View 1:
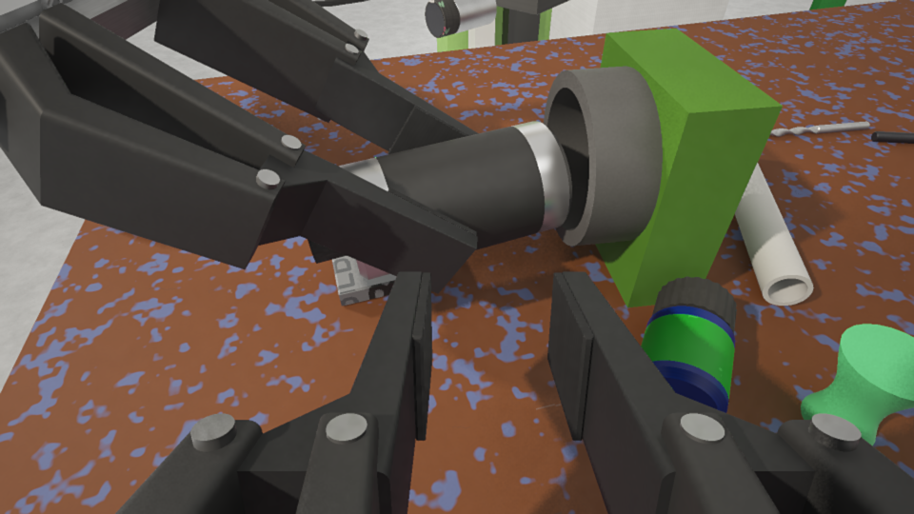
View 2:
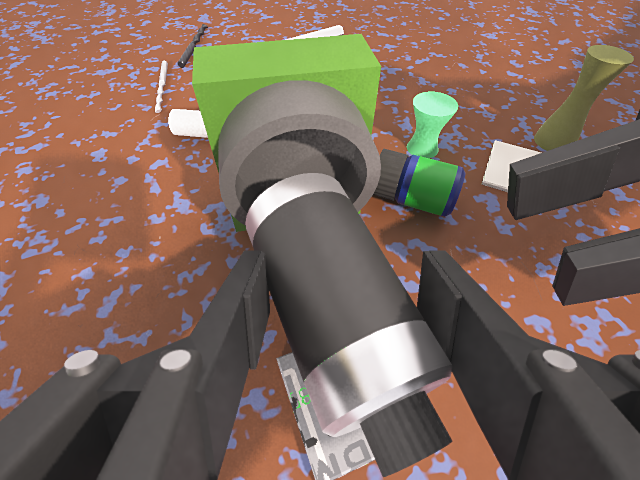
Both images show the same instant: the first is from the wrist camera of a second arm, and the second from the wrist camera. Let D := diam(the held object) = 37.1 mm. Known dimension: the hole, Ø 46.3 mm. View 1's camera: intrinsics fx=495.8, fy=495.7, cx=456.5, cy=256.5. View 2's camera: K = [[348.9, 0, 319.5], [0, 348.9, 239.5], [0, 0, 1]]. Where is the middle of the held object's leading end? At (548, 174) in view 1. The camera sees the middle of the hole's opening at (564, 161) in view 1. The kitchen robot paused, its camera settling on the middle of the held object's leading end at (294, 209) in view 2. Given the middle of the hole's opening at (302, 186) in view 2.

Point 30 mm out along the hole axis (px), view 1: (474, 168)
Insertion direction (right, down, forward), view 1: [0.99, -0.09, 0.08]
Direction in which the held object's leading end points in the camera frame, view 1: [0.94, -0.26, 0.19]
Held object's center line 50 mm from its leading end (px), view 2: (356, 334)
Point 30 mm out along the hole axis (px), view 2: (319, 255)
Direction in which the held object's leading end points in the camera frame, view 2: [-0.39, -0.76, 0.52]
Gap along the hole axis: 0.36 cm
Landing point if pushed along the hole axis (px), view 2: (293, 201)
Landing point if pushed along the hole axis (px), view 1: (558, 173)
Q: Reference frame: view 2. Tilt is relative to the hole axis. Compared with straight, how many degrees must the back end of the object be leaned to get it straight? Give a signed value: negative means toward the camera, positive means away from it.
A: -4°
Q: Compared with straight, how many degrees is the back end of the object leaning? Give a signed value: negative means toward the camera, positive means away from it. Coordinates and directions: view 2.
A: +4°
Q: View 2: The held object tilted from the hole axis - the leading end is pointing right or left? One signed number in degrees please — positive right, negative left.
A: -11
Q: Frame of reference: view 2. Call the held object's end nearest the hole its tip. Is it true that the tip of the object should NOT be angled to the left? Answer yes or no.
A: yes
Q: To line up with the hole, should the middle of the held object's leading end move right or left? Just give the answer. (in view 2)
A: Right
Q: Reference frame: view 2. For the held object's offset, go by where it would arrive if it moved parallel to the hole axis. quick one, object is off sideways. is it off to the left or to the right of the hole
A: to the left
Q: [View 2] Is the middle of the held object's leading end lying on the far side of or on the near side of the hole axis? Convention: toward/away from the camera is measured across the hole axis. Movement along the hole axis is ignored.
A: Far side
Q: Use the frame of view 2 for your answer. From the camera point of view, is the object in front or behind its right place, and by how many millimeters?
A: Behind, 6.7 mm
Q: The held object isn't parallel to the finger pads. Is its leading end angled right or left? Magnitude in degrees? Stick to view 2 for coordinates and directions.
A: Left, 23°
